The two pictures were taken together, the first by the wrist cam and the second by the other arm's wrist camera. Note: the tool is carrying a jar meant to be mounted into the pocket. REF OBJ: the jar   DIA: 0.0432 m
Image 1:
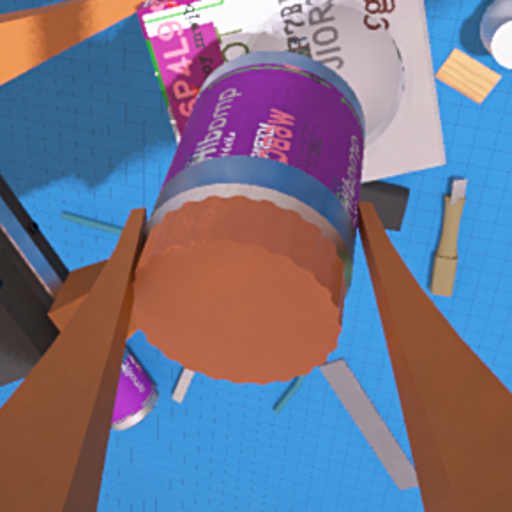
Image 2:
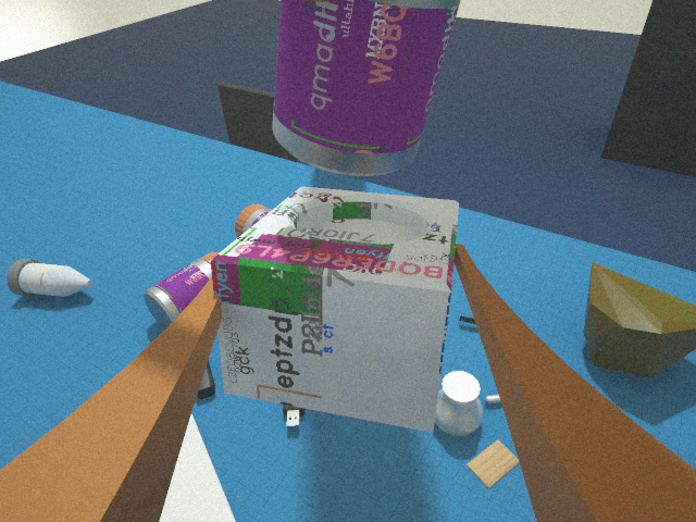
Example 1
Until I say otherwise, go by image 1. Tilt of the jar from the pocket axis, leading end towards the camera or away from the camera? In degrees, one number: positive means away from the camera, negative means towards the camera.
-12

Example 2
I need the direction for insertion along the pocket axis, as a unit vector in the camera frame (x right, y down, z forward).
[-0.01, -0.46, 0.89]

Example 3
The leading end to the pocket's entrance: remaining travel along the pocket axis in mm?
28 mm

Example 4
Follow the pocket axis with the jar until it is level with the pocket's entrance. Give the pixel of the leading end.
(275, 88)

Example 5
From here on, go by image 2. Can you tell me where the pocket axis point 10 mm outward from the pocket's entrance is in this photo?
(362, 188)

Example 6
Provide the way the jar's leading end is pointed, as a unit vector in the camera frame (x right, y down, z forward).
[-0.16, 0.75, 0.64]

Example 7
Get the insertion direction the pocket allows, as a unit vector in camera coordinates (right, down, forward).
[-0.02, 0.91, 0.42]

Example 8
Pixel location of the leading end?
(344, 141)

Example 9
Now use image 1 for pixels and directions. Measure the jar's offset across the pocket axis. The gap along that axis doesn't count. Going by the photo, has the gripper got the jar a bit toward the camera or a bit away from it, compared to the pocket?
A bit toward the camera, 3 mm.

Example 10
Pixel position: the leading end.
(279, 122)

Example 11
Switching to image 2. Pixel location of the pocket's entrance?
(361, 216)

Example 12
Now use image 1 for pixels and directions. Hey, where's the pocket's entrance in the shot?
(323, 88)

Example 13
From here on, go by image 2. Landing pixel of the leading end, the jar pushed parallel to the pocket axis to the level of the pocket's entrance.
(342, 228)

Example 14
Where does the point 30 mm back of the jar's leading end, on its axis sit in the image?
(363, 35)

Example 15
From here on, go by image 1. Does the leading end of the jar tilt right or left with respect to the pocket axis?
right

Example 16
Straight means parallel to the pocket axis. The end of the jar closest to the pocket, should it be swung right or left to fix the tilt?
It should be swung left.

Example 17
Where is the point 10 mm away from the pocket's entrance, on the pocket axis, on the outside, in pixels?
(326, 100)

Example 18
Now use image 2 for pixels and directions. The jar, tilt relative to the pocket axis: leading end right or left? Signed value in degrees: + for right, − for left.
-8
